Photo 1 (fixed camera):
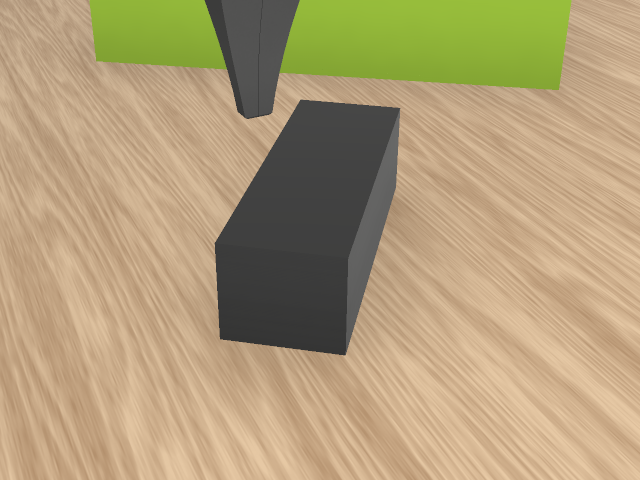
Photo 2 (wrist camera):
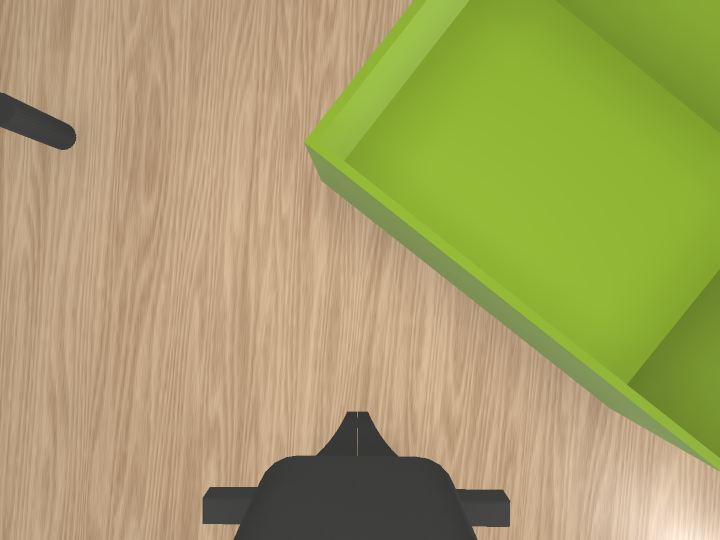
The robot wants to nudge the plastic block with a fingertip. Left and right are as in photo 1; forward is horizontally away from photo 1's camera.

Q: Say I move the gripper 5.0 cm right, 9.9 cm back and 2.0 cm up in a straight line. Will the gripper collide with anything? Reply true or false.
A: true
